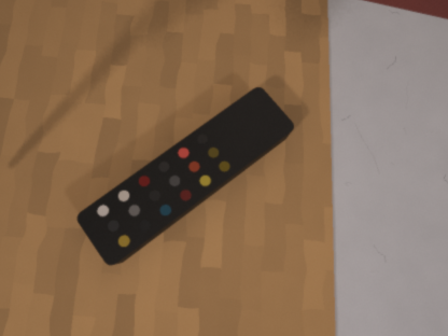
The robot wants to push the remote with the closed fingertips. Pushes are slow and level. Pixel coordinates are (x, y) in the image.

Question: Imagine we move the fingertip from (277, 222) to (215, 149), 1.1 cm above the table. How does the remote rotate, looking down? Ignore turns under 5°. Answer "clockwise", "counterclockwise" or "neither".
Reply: counterclockwise
